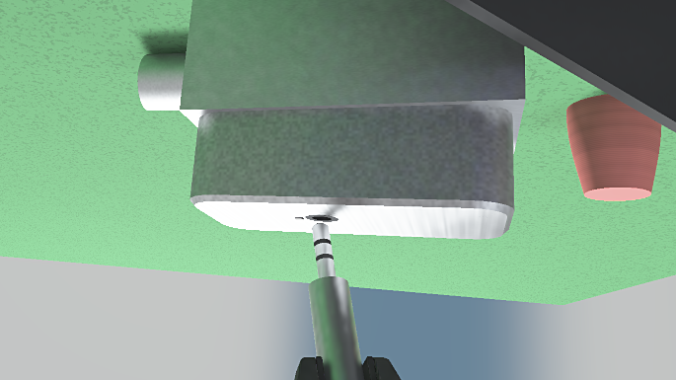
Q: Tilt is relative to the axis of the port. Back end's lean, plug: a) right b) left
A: a
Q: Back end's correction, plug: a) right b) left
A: b
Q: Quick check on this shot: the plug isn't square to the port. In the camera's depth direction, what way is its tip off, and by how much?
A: Away from the camera, 20.7°
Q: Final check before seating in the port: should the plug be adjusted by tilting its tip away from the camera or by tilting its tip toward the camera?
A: It should be adjusted by tilting its tip 20.7° toward the camera.
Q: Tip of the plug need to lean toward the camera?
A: Yes
